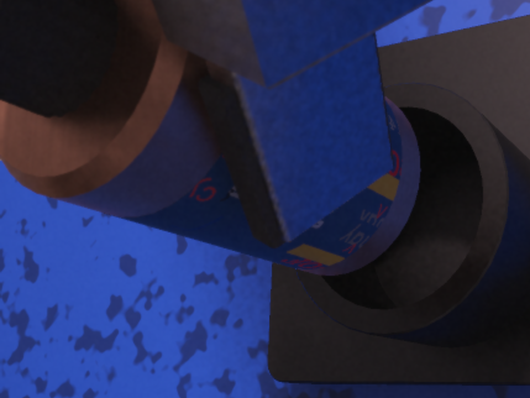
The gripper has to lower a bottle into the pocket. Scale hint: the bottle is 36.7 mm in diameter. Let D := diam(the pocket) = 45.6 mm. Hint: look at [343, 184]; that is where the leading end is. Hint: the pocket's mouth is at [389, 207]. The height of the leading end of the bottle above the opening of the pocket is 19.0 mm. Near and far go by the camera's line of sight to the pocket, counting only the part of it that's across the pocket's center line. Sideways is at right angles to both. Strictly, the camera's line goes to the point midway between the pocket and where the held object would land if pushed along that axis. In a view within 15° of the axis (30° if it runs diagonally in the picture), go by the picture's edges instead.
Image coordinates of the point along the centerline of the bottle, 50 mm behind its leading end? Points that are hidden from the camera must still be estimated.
[110, 66]
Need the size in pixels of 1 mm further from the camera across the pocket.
3.8
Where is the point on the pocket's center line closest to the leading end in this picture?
[337, 181]
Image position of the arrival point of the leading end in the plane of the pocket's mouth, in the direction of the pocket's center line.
[395, 210]
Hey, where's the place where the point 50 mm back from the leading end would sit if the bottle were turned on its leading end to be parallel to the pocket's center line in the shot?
[110, 67]
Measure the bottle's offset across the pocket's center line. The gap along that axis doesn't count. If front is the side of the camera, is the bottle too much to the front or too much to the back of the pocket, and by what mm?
Too much to the front, 1.7 mm.
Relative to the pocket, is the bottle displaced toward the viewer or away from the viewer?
Toward the viewer
